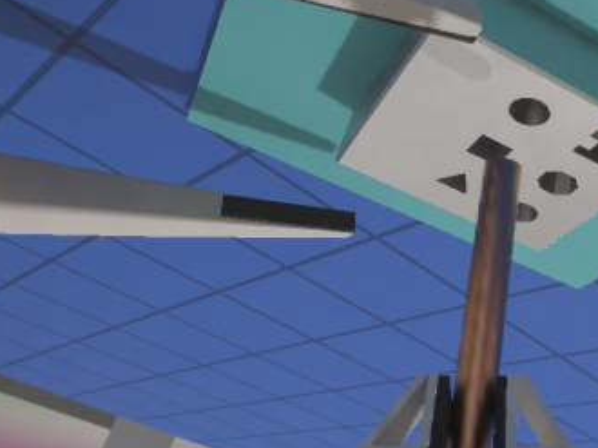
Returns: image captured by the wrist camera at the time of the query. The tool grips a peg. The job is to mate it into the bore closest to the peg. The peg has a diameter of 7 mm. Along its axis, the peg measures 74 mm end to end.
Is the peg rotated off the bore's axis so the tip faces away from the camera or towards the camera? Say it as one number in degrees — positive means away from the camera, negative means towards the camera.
-9
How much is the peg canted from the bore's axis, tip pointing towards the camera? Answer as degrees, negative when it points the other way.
9
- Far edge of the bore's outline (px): (526, 125)
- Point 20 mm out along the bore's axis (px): (514, 192)
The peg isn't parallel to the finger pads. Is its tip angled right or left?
Right
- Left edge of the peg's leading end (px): (484, 163)
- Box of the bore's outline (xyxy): [508, 97, 550, 125]
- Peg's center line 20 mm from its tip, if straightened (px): (483, 260)
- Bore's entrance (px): (529, 112)
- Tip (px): (502, 166)
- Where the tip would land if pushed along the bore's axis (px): (516, 98)
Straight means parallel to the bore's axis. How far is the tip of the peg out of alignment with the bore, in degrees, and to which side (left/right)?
4 degrees, left
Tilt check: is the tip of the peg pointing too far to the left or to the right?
left
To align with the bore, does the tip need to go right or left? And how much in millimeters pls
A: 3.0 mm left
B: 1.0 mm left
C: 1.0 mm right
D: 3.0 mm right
D
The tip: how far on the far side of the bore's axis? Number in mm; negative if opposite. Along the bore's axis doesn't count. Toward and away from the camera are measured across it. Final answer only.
-3.2
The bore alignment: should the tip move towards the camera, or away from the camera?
Away
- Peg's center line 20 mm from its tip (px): (490, 269)
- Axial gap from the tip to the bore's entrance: 16.8 mm
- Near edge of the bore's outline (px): (532, 98)
